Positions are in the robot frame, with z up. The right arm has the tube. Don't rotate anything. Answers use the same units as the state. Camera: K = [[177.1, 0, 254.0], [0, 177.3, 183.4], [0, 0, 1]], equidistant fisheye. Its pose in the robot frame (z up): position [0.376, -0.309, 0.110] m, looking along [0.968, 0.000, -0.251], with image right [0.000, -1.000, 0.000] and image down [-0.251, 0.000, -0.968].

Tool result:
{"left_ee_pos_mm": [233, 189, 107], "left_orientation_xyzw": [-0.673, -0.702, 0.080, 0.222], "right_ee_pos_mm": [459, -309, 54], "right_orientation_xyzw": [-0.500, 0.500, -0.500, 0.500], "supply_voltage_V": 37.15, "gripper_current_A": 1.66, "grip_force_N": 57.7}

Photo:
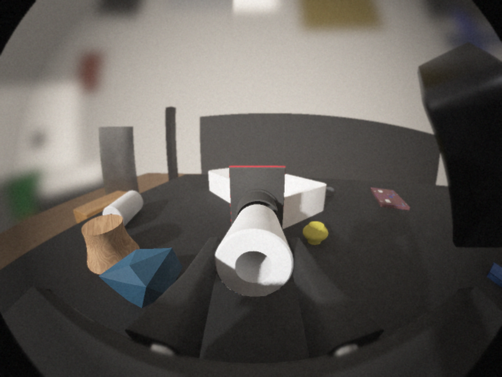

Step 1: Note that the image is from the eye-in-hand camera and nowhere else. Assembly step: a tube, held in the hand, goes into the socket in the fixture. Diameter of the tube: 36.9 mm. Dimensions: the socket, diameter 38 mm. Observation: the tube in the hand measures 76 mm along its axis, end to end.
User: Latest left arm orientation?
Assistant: [-0.673, -0.702, 0.080, 0.222]
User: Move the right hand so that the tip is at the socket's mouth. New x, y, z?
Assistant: [469, -309, 54]
